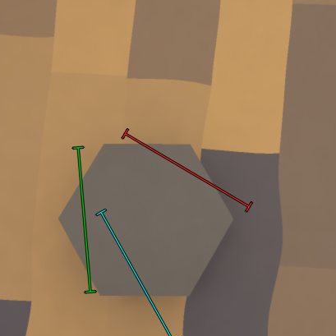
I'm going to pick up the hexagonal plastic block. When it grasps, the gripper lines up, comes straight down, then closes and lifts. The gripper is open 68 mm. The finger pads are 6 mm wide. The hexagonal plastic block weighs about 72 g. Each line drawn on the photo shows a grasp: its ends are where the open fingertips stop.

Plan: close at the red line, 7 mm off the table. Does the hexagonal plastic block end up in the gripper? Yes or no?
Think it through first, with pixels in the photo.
Open fingertips: (125, 133) and (249, 206)
Way in: clear.
The fingers overlap it by 14 mm from their tips.
They meet a corner or a slope.
That's too steep for friction to hold.
Answer: No
